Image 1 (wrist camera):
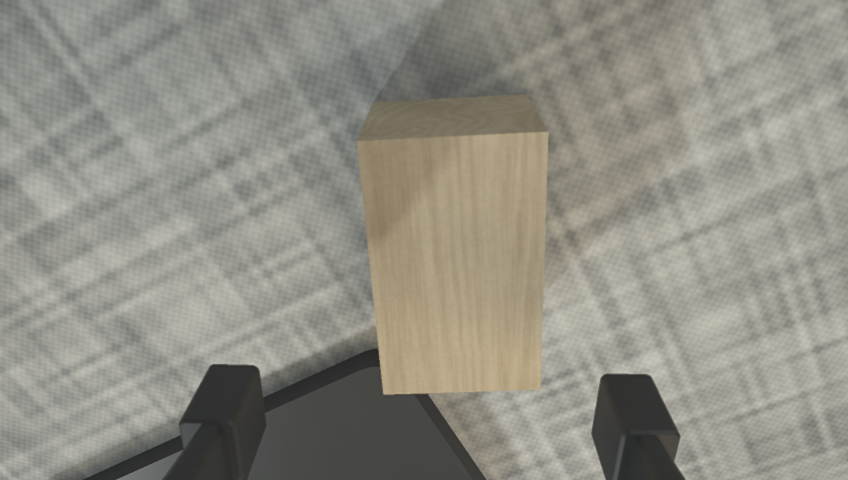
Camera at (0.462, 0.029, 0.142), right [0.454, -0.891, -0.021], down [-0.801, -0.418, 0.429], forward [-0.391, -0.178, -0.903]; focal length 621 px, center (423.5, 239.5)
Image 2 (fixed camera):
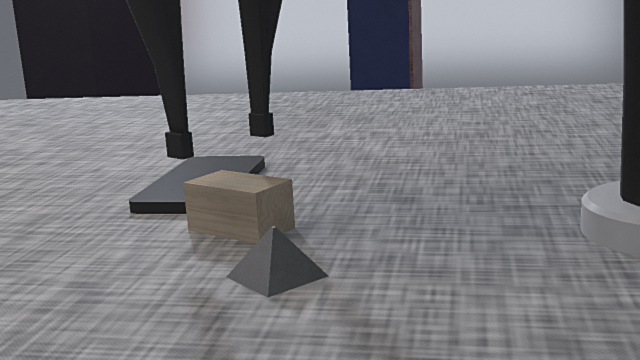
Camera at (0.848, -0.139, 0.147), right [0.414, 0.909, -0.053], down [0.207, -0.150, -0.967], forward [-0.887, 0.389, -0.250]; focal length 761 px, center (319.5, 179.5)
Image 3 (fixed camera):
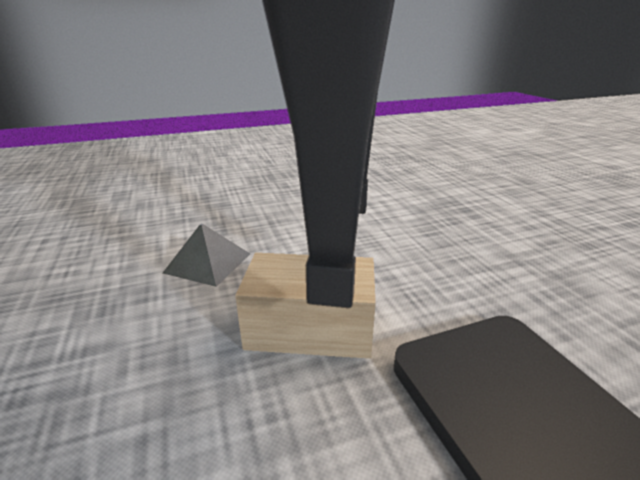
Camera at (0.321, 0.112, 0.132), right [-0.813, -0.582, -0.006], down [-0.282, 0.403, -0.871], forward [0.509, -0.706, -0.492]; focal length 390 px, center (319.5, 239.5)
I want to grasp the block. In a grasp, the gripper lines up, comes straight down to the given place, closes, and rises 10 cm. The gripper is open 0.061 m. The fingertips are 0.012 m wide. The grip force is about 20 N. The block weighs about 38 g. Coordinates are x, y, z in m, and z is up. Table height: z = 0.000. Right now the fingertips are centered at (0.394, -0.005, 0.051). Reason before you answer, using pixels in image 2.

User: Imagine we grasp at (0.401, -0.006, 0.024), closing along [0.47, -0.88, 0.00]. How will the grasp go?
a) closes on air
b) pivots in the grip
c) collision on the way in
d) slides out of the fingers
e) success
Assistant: Open fingertips: (193, 201) and (261, 177)
Their height above the table: 0.024 m
Way in: clear.
The fingers overlap it by 0.007 m from their tips.
Width at the pads: 0.034 m
Once gripped, the pads press on it head-on.
Weight: about 38 g
Center of mass: (239, 205), 0.010 m horizontally from the middle of where it's gripped
The pads can hold that.
Answer: e
